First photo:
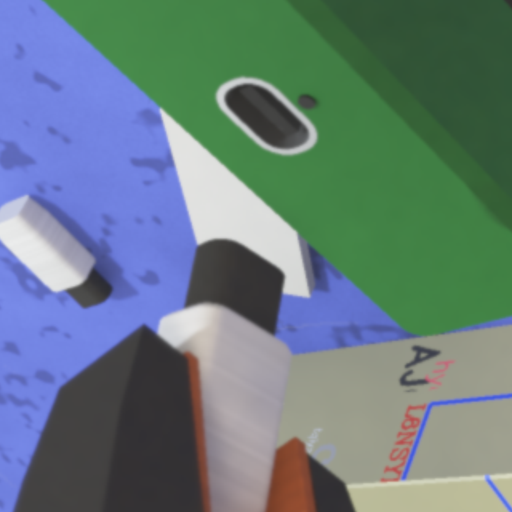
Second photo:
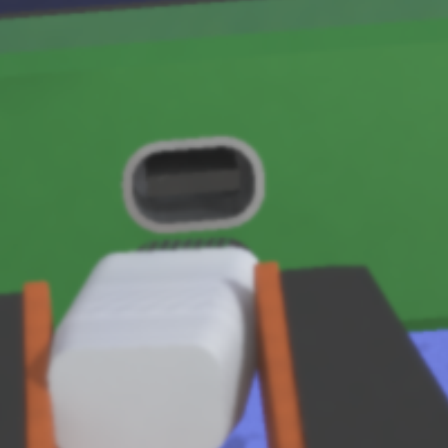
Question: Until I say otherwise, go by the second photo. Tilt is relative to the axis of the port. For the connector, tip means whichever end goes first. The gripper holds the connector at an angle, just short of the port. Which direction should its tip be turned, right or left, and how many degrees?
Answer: Left, 9 degrees

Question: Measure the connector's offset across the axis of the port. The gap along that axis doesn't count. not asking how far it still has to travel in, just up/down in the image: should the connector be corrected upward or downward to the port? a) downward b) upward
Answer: b

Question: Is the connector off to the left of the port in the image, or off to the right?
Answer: It's off to the left.
